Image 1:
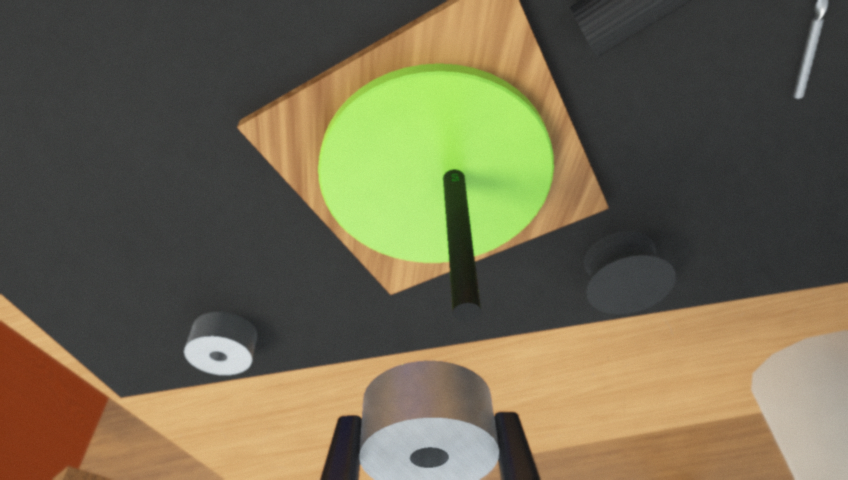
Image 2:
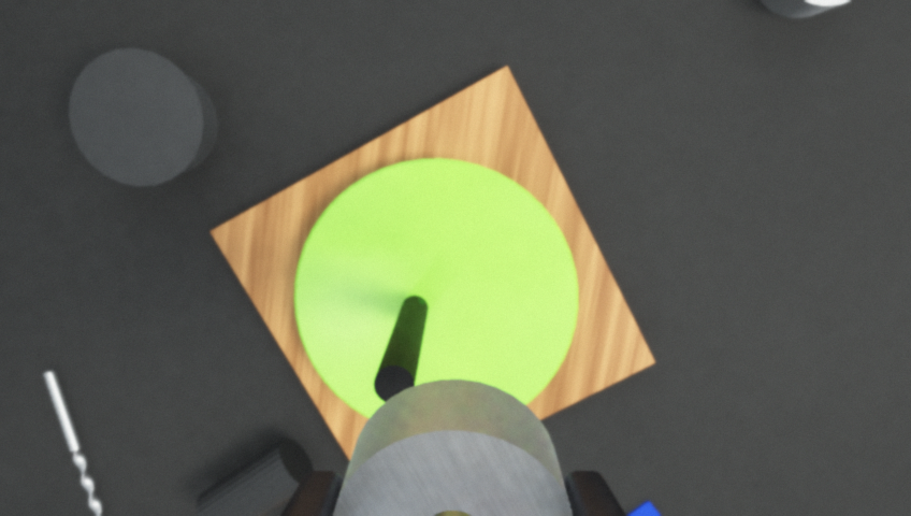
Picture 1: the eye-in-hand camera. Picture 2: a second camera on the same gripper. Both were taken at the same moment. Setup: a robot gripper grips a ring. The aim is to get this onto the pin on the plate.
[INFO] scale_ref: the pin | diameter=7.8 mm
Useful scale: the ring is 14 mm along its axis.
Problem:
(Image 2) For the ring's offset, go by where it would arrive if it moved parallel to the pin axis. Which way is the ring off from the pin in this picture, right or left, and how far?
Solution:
Right, 11.7 mm

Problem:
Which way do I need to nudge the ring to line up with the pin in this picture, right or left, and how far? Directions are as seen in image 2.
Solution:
Left, 11.7 mm

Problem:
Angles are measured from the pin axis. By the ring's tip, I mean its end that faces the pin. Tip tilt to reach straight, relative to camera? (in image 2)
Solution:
4° away from the camera.

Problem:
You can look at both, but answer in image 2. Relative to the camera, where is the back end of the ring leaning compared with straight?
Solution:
Away from the camera

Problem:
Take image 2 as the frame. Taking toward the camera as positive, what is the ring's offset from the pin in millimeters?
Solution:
-1.0 mm
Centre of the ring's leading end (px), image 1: (427, 400)
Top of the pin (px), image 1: (466, 312)
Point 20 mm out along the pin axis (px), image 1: (473, 375)
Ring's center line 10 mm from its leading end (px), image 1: (428, 439)
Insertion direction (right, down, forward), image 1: [-0.02, -0.70, 0.71]
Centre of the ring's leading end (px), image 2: (454, 472)
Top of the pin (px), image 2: (394, 385)
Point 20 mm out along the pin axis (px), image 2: (381, 431)
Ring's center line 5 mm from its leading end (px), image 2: (453, 493)
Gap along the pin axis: 0.0281 m
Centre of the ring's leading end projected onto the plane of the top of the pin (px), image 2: (454, 397)
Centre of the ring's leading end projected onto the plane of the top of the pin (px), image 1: (424, 307)

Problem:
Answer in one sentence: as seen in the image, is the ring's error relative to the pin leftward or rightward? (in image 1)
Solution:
Its error is leftward.
